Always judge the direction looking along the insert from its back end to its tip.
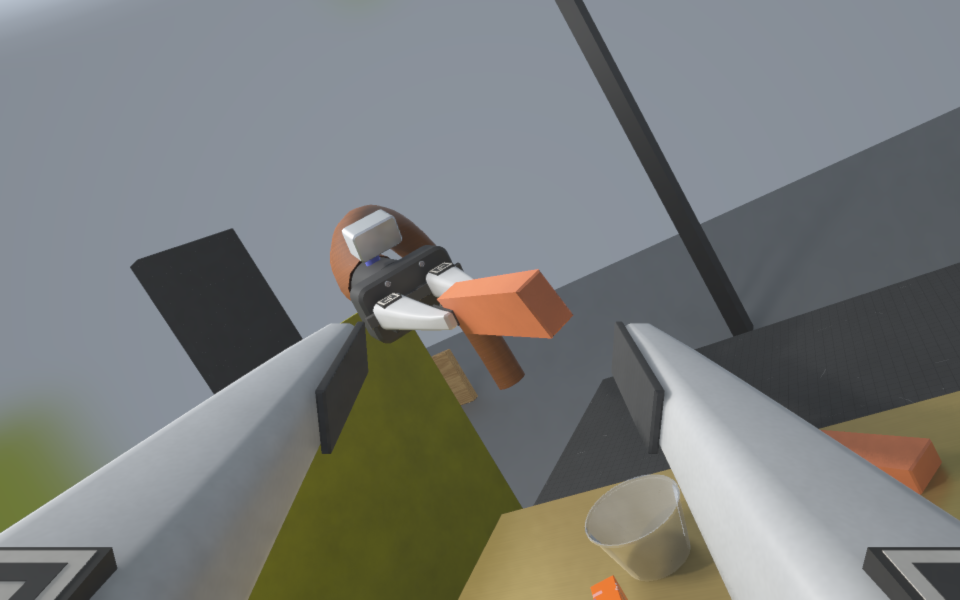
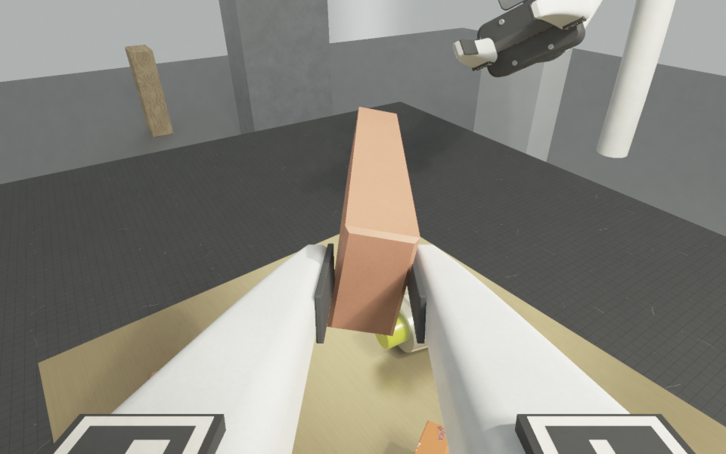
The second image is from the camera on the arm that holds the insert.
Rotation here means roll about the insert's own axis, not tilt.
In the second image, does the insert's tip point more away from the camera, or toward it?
Away
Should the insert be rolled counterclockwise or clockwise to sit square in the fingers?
Counterclockwise
